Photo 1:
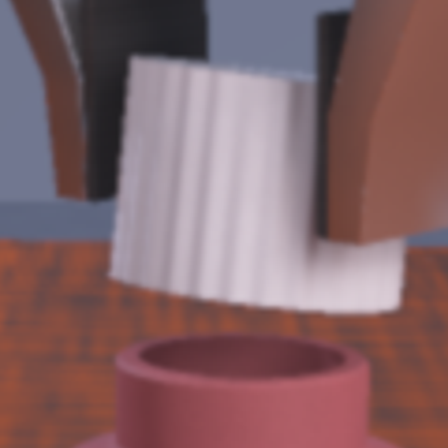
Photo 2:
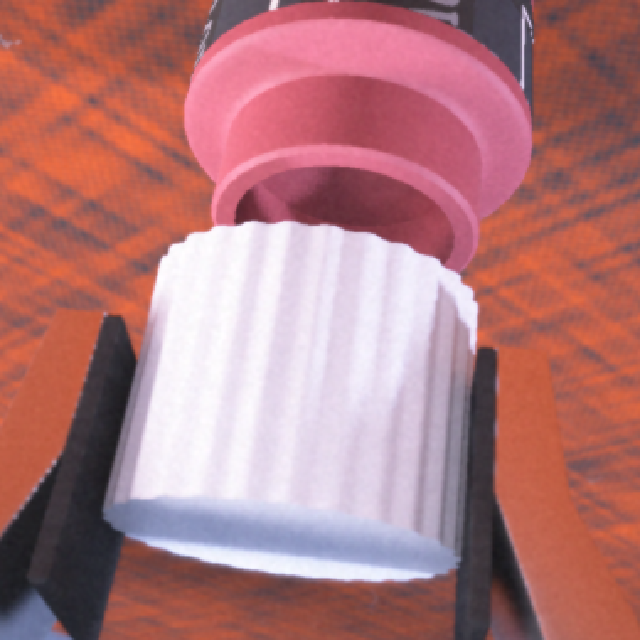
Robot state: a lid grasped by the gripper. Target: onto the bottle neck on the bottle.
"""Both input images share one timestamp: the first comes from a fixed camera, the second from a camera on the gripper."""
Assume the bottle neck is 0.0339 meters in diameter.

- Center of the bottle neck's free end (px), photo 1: [242, 356]
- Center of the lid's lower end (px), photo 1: [255, 290]
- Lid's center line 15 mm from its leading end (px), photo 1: [267, 177]
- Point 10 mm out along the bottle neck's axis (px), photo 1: [243, 283]
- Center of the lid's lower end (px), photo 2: [318, 296]
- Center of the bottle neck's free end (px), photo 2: [343, 234]
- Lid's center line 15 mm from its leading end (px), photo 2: [300, 418]
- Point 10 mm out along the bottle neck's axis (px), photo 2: [334, 302]
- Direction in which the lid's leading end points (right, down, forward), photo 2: [0.11, -0.85, 0.52]
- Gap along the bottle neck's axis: 9.3 mm
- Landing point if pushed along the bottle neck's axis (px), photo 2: [327, 233]
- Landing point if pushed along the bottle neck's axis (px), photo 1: [254, 358]

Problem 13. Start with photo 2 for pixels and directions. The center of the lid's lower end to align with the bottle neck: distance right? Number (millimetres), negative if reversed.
2.0

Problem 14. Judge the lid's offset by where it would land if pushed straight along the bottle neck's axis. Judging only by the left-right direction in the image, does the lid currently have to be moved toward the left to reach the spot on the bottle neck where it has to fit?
No

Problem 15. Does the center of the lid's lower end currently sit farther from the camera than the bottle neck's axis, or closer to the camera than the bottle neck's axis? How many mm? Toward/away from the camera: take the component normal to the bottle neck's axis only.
0.3 mm farther

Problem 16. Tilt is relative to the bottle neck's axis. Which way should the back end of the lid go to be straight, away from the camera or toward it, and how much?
Toward the camera, 7 degrees.

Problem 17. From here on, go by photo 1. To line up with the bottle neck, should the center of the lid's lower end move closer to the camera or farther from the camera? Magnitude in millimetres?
1.3 mm farther

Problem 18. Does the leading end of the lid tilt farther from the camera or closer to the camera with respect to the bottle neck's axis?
Closer
